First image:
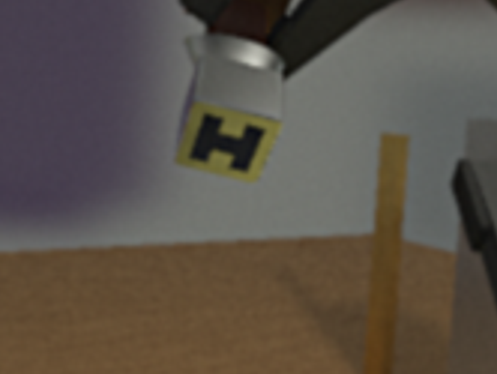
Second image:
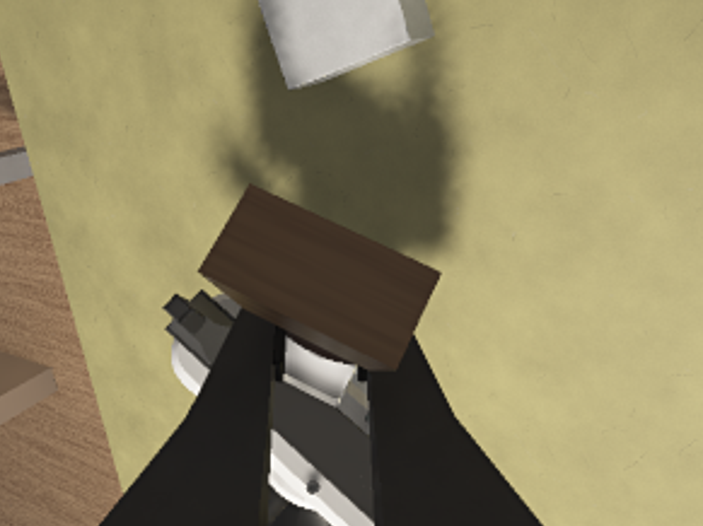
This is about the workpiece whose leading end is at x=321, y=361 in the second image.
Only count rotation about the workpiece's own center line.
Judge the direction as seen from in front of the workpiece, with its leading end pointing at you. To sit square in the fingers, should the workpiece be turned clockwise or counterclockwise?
clockwise
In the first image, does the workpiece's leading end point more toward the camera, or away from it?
toward
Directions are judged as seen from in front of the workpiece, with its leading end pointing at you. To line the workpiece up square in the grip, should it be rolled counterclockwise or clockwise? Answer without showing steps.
clockwise
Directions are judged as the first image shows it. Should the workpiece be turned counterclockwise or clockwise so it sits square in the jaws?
clockwise
